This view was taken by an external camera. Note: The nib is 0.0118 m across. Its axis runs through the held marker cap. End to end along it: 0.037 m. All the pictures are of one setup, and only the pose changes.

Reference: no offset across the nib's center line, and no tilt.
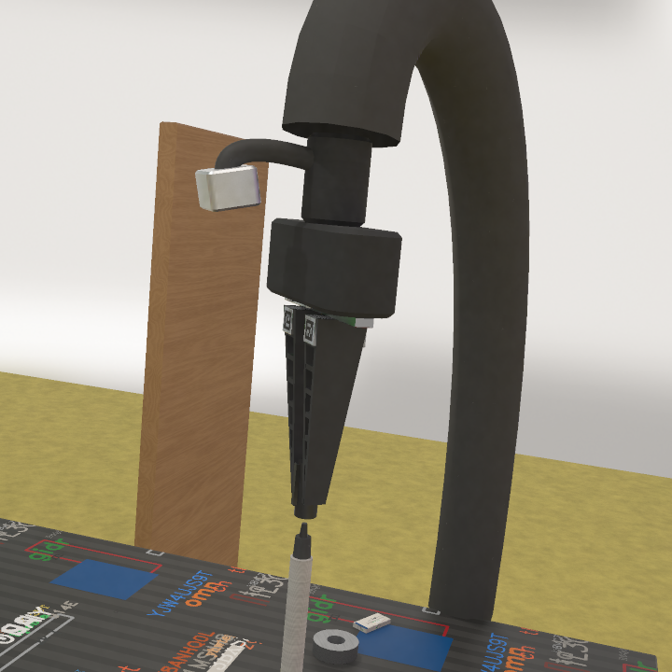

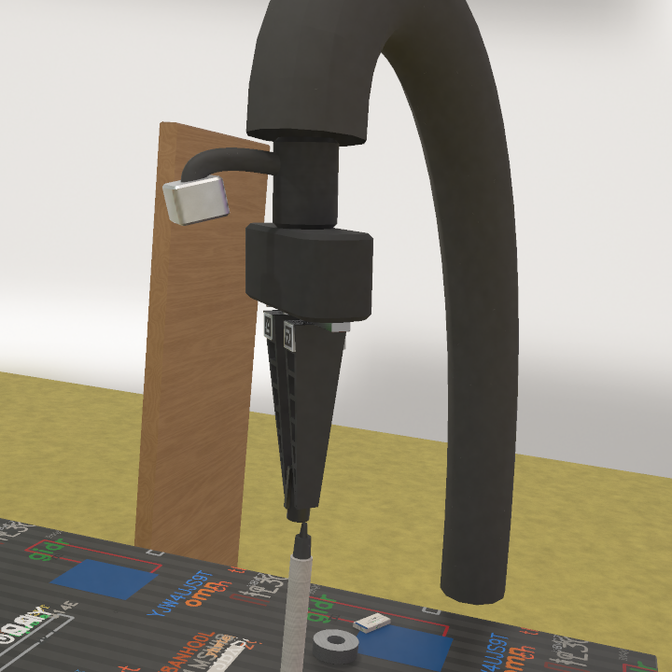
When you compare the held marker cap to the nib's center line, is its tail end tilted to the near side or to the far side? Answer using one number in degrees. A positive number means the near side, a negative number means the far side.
+2
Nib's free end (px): (304, 523)
